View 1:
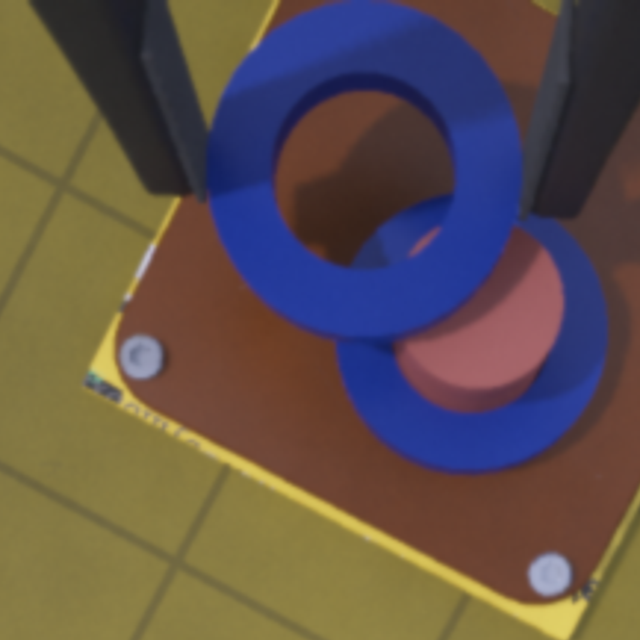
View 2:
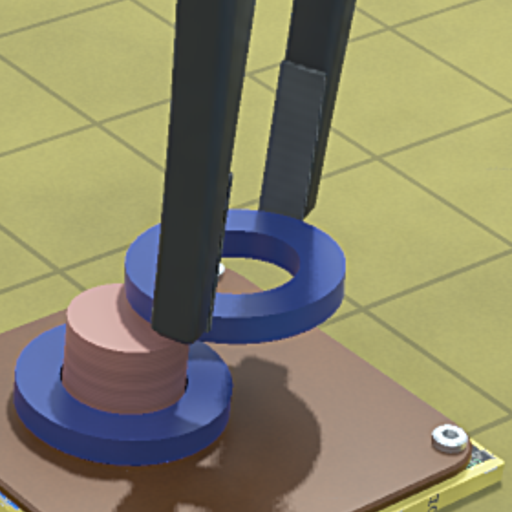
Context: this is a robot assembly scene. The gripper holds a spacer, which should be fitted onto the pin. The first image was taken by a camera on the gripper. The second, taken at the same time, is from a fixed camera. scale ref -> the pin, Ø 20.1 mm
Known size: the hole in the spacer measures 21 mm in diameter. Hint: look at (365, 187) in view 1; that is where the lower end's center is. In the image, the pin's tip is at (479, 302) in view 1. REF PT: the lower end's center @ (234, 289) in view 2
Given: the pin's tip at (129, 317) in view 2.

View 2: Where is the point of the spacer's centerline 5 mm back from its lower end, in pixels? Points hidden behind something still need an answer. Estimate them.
(235, 262)
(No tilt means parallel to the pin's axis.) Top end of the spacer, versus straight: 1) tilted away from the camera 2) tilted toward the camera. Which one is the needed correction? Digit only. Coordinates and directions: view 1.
1
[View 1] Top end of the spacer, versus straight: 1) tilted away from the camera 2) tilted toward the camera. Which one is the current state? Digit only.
2
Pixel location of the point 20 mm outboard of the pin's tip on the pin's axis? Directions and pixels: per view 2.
(139, 209)
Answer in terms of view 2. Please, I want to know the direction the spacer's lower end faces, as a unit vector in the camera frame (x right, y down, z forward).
[0.02, 0.81, 0.58]
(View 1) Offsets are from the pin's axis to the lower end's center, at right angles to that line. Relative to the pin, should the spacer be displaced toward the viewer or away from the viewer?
Toward the viewer
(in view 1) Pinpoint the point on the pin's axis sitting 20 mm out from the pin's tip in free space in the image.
(495, 239)
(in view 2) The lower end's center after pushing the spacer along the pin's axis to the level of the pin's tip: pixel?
(233, 298)
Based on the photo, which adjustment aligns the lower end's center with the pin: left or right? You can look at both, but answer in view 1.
Right
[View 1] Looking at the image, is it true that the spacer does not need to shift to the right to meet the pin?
No
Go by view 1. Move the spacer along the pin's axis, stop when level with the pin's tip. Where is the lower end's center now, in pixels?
(365, 193)
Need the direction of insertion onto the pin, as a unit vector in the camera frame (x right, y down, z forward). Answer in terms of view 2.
[-0.06, 0.78, 0.62]
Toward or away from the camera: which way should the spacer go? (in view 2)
Toward the camera
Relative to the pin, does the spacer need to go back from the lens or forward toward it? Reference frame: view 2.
Forward toward the lens, 8.7 mm.
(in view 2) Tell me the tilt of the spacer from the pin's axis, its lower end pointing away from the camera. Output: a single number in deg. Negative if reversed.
-2
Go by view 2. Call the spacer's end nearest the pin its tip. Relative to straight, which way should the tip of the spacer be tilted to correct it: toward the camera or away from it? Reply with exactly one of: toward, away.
away
